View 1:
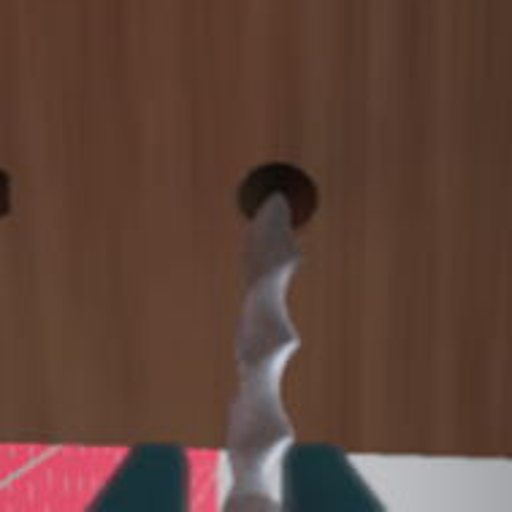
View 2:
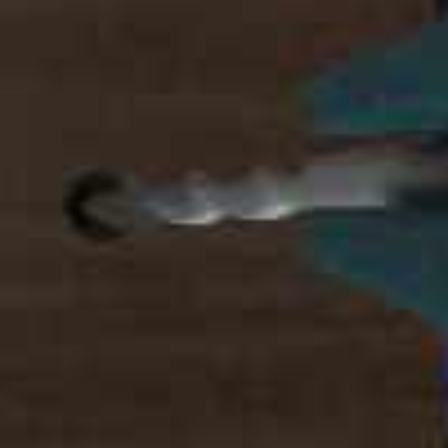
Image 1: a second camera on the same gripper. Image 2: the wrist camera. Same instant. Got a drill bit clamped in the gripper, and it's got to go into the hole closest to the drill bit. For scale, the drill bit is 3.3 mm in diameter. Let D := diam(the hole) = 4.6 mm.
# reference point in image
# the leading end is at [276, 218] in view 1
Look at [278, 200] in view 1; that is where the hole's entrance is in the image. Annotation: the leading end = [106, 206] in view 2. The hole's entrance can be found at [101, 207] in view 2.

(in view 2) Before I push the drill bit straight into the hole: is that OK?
Yes. It's lined up and straight, so guide it straight in.
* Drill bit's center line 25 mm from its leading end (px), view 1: [256, 484]
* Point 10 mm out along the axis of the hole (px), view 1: [269, 293]
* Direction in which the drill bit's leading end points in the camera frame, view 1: [0.05, -0.37, 0.93]
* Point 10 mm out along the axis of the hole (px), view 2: [170, 199]
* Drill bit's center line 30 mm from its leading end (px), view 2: [346, 182]
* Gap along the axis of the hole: 1.5 mm
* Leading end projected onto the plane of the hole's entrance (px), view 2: [96, 207]
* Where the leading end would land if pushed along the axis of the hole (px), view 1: [278, 205]

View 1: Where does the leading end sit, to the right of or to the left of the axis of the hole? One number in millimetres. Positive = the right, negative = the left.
0.0

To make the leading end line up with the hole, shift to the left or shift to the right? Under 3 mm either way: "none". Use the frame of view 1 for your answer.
none
